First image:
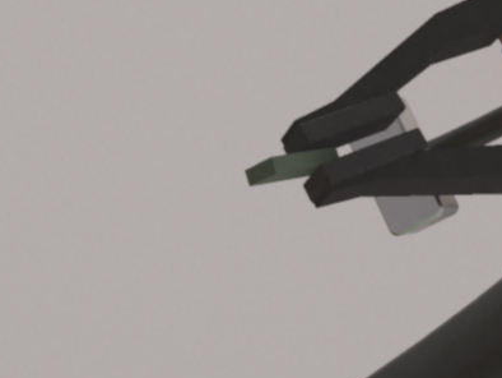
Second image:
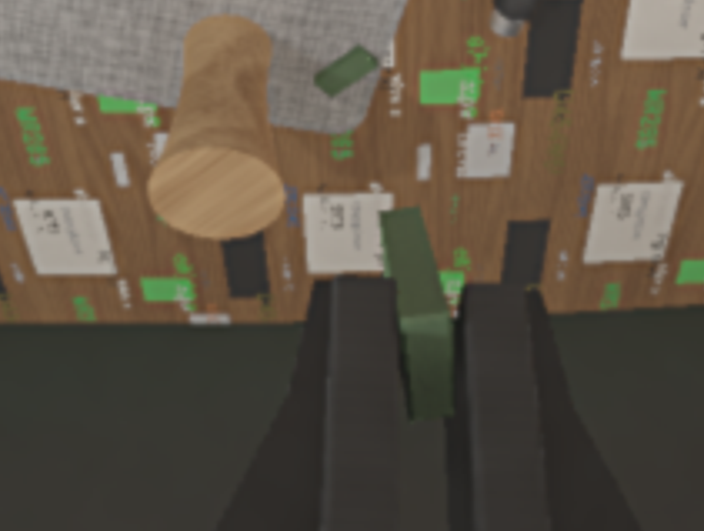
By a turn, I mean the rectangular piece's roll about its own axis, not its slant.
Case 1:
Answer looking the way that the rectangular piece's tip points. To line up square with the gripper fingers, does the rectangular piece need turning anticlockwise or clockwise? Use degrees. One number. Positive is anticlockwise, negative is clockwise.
-10.2

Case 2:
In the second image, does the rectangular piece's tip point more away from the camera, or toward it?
away

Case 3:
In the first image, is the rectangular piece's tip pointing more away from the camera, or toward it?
toward
